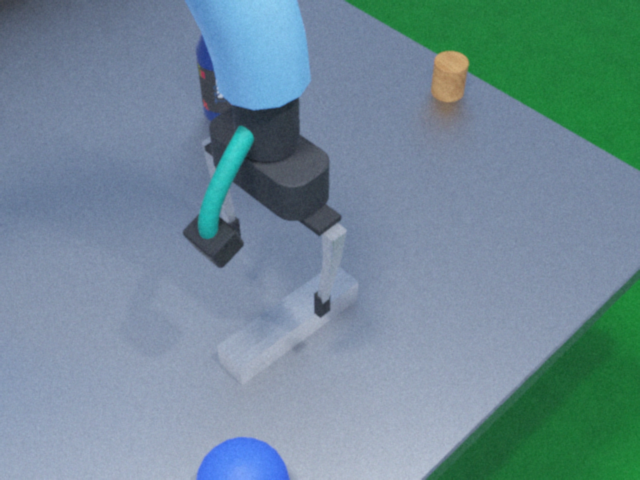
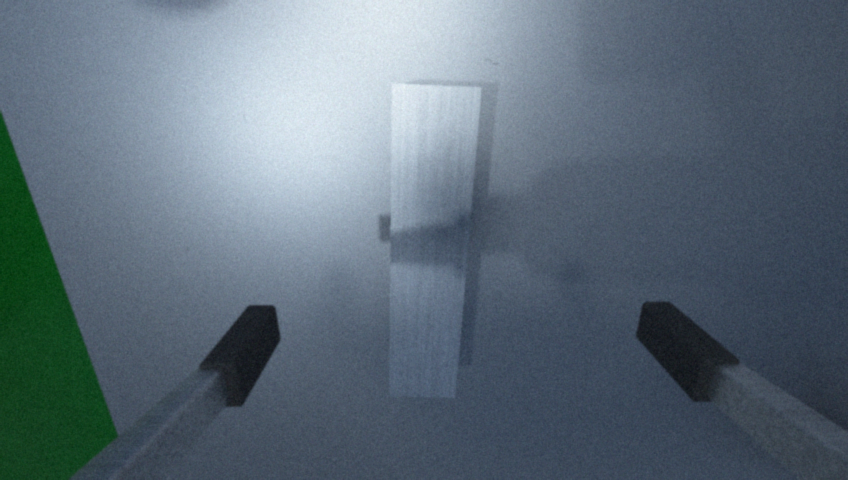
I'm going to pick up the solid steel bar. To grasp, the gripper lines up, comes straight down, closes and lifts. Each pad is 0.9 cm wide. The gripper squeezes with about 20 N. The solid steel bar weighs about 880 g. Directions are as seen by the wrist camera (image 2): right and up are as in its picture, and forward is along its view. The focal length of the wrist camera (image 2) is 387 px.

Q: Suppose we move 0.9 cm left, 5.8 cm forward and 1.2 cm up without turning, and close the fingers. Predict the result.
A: It's held firmly, and lifts cleanly.

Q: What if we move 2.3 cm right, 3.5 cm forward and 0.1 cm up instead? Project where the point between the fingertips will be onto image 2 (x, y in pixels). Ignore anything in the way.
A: [513, 298]

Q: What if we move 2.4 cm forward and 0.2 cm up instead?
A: [452, 299]

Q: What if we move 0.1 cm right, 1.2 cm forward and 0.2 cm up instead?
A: [458, 305]

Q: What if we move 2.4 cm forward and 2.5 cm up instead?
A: [452, 233]
